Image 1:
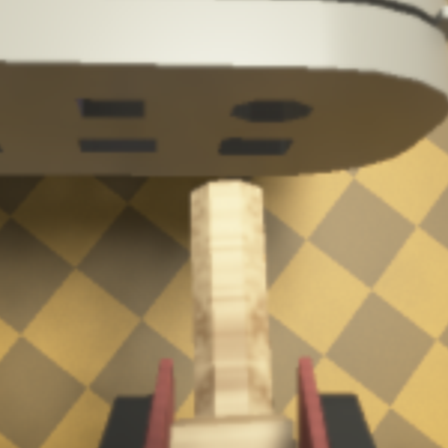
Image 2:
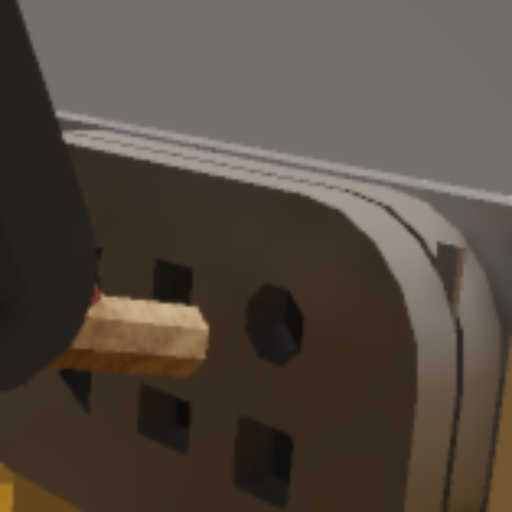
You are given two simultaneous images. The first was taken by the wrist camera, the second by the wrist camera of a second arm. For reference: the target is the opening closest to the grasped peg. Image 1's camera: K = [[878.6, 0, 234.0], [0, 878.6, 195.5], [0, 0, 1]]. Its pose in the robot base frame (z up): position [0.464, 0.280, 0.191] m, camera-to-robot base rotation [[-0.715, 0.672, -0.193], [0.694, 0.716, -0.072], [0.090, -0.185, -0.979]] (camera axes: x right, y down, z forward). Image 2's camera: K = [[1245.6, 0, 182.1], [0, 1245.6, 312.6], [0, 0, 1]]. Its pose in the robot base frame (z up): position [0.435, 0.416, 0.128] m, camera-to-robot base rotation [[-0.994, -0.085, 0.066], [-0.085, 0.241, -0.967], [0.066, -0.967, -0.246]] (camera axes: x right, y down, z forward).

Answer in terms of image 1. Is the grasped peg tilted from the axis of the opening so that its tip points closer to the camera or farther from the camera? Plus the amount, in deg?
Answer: farther, 12 deg

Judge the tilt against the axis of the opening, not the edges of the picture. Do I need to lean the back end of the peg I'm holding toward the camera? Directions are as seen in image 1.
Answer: No.

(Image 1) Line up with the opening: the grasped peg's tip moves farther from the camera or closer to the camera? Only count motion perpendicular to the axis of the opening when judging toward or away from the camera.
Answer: closer

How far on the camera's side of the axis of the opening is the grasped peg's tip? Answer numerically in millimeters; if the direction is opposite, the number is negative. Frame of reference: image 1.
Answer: -1.5

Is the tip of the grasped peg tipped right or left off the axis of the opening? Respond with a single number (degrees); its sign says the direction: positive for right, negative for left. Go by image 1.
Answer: -2

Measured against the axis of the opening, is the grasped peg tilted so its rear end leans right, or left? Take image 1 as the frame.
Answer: right
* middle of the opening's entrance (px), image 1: (271, 111)
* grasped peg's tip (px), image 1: (226, 193)
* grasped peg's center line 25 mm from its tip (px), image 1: (234, 403)
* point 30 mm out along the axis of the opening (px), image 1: (276, 364)
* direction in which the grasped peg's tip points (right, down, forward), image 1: [-0.04, -0.92, 0.38]
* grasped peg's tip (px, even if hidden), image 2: (185, 340)
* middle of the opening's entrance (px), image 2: (273, 324)
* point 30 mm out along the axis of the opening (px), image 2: (77, 358)
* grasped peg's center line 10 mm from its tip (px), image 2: (123, 335)
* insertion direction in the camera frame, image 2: [0.75, -0.12, 0.66]
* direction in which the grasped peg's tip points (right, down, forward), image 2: [0.71, 0.08, 0.70]
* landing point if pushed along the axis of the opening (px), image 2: (242, 330)
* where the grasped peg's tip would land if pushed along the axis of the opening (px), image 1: (226, 115)

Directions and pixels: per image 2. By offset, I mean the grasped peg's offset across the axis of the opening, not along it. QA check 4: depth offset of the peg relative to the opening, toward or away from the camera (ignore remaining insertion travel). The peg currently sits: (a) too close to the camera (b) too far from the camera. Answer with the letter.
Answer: b
